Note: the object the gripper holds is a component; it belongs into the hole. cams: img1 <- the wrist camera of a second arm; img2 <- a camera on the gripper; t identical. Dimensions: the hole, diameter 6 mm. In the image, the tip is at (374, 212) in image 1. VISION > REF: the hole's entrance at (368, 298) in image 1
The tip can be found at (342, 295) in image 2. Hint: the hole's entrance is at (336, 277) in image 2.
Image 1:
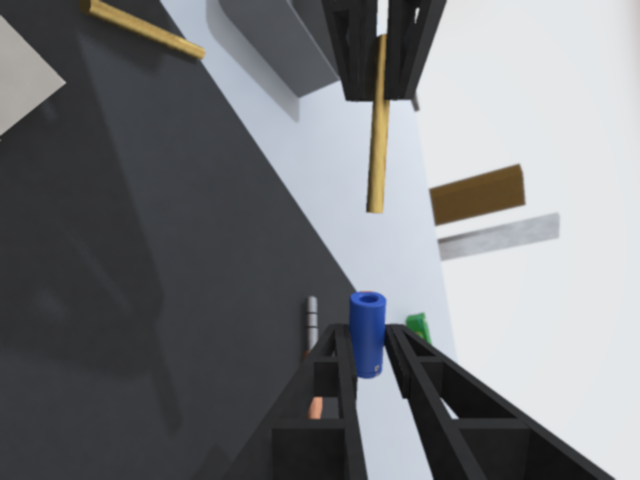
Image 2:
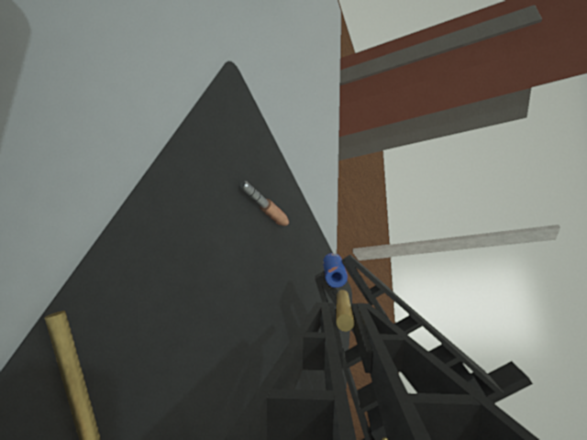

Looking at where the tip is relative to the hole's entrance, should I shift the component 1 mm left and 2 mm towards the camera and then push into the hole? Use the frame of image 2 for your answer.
Not yet. That move goes the wrong way. Tilt the component's rear end 16° away from the camera, pivoting on its tip. Move the component 1 mm left and 2 mm away from the camera. Then push it straight in.
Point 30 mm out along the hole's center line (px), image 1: (371, 211)
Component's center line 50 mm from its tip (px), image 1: (384, 54)
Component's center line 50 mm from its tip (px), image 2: (344, 319)
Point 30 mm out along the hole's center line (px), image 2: (342, 300)
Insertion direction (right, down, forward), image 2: [0.03, -0.20, 0.98]
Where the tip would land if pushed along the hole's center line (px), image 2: (336, 274)
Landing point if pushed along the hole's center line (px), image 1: (370, 296)
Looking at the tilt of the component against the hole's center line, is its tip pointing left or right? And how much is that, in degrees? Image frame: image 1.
Left, 1°
